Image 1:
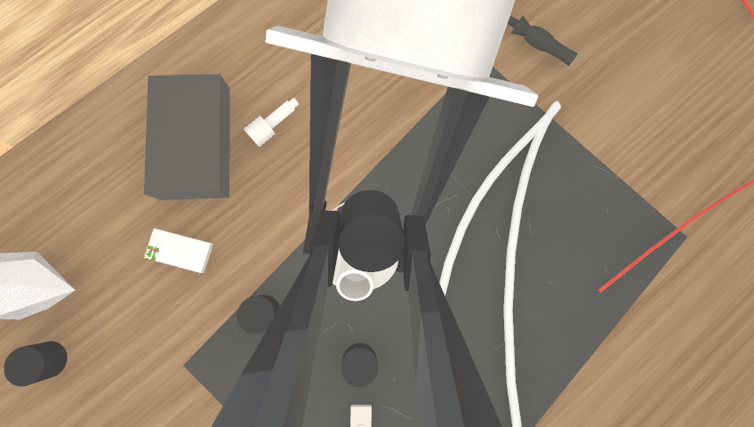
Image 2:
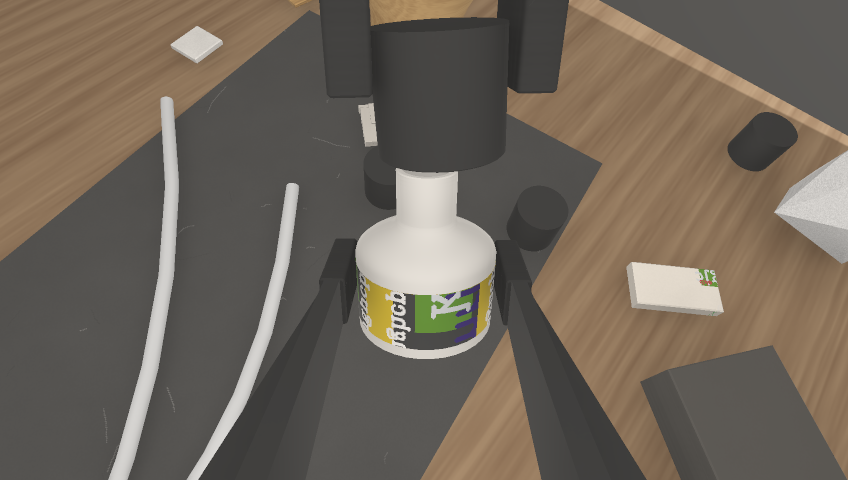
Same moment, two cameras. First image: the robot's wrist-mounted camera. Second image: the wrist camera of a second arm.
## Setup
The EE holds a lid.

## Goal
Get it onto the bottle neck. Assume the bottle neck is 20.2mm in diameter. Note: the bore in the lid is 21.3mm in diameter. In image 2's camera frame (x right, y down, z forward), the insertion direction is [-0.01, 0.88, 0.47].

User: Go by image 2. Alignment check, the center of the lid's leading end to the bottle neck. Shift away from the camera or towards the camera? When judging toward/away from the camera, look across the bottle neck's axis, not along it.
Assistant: away
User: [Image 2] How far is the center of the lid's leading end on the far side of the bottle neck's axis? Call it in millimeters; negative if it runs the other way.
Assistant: -53.4
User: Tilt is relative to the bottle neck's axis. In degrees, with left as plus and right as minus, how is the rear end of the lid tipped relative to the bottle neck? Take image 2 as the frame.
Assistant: +3.5°
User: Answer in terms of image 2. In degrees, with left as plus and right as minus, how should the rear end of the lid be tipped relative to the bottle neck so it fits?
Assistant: -3.5°
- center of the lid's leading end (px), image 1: (369, 216)
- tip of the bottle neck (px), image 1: (354, 286)
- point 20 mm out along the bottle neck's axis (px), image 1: (352, 309)
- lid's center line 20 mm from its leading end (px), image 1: (371, 239)
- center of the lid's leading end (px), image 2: (441, 150)
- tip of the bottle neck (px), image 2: (426, 167)
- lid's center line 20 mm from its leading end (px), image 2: (438, 45)
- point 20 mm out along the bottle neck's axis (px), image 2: (427, 105)
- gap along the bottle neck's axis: 22.8 mm
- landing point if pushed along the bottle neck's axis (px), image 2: (439, 248)
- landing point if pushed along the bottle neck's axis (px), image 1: (371, 196)
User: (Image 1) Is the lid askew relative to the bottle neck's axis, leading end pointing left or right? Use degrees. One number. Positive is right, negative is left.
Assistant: -3.6
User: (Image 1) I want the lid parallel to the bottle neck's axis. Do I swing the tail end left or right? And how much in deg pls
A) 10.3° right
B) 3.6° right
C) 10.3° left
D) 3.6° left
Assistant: D
